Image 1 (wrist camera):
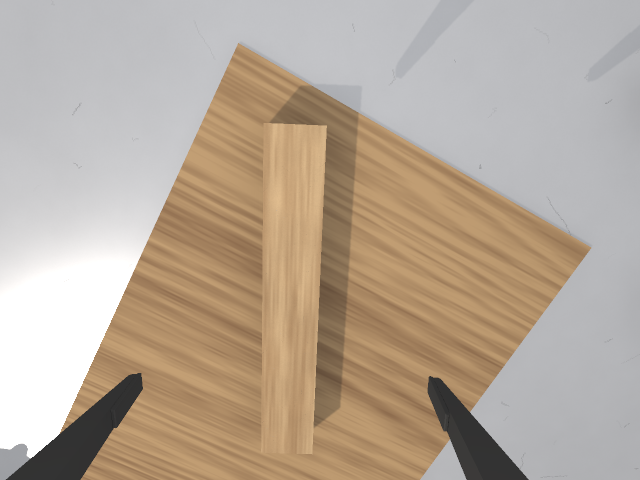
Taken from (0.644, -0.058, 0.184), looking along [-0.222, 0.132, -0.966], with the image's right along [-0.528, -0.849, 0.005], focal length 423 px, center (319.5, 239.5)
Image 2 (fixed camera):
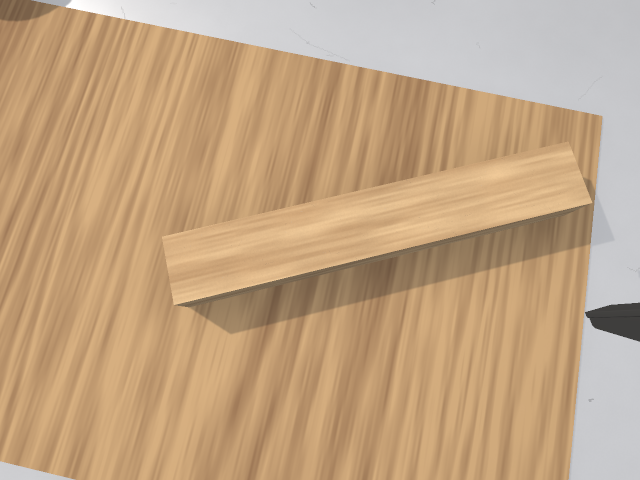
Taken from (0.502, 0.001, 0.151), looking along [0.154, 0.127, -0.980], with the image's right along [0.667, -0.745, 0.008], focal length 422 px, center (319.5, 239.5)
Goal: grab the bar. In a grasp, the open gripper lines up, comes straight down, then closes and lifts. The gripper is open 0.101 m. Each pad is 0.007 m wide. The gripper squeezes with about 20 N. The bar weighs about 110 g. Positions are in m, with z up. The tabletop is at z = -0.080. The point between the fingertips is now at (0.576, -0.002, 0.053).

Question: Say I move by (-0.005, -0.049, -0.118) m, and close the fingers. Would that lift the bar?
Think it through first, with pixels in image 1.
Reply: Open fingertips: (288, 237) and (453, 240)
Their height above the table: 0.014 m
Way in: a finger hits the bar at (285, 247).
Answer: No.

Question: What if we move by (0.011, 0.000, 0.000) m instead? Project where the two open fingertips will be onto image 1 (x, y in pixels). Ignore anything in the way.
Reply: (123, 357) and (413, 361)
